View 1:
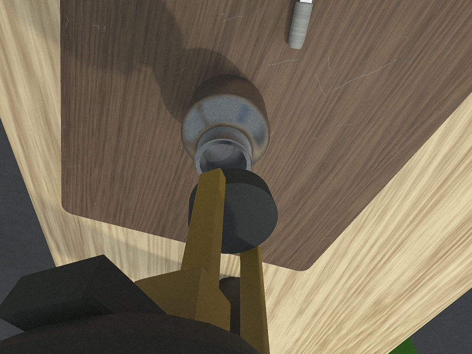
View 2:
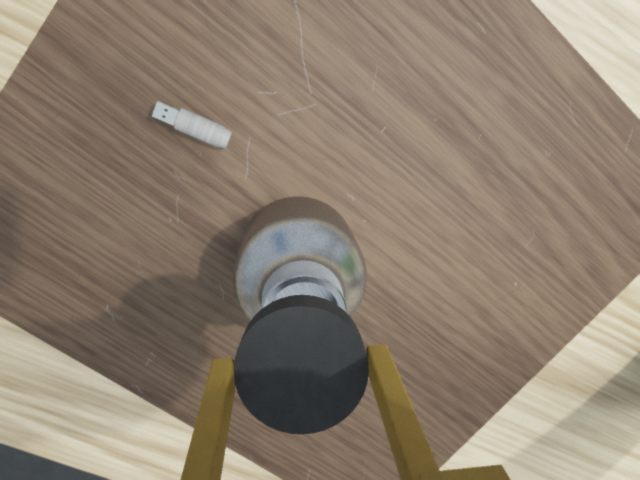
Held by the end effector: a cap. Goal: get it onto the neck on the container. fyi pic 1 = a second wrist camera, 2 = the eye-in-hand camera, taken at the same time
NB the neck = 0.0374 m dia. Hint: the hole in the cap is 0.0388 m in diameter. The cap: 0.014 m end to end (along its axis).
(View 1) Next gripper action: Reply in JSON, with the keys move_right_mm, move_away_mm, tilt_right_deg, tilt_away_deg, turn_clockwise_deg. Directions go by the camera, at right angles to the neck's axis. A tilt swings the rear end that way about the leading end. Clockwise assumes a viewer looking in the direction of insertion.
{"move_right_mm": -5.6, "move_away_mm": 5.2, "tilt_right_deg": -7, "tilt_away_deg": 6, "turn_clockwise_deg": 0}
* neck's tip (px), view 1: (223, 164)
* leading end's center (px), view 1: (230, 204)
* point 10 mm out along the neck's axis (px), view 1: (222, 173)
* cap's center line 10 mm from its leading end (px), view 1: (232, 216)
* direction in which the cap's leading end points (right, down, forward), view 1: [-0.13, -0.50, 0.86]
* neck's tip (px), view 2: (304, 315)
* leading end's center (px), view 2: (301, 354)
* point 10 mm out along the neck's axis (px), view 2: (305, 326)
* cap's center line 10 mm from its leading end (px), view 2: (301, 366)
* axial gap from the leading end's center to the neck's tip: 43 mm
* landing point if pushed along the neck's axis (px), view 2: (297, 300)
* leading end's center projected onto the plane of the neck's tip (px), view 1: (232, 158)
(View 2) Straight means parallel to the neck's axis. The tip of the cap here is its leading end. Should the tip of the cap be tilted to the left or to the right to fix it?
The tip should be tilted to the left.
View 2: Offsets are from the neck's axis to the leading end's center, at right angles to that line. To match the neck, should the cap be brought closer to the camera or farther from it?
Farther
